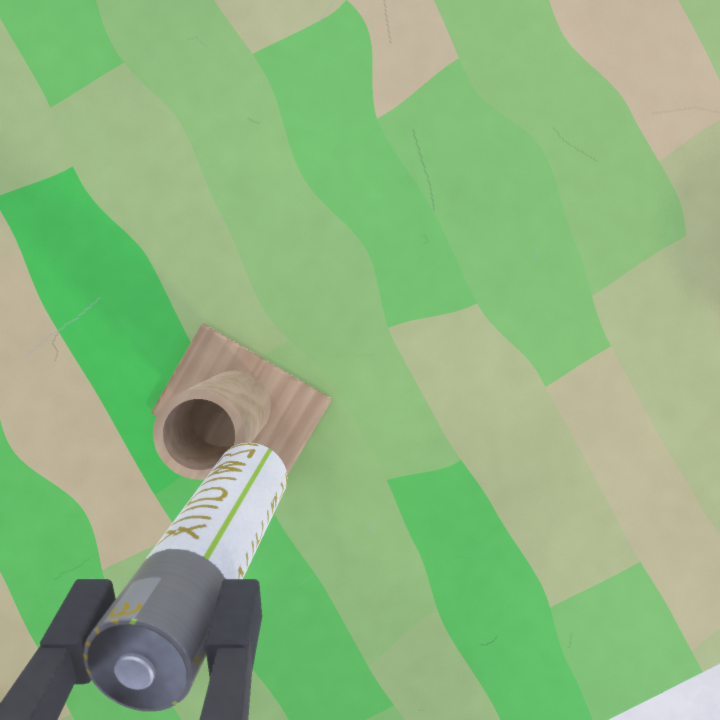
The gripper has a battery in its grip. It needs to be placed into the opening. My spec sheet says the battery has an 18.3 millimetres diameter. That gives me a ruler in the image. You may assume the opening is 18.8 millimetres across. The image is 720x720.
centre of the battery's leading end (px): (252, 474)
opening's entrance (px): (199, 434)
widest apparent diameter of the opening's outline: 73 px
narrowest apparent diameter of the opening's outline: 70 px
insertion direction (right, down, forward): [0.00, -0.09, 1.00]
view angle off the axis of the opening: 19°
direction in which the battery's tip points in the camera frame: [0.12, -0.30, 0.95]
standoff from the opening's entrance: 2.5 mm
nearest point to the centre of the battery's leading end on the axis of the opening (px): (196, 436)
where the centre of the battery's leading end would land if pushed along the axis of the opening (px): (254, 471)
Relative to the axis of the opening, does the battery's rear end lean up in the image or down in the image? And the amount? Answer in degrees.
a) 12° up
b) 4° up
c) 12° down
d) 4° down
c
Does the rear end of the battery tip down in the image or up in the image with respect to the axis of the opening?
down
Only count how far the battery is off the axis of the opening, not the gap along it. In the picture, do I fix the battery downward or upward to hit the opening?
Fix it upward in the picture.
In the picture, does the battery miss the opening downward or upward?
It misses downward in the picture.
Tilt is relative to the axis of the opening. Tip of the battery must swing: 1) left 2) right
1
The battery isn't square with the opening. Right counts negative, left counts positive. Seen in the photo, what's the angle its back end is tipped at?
7°
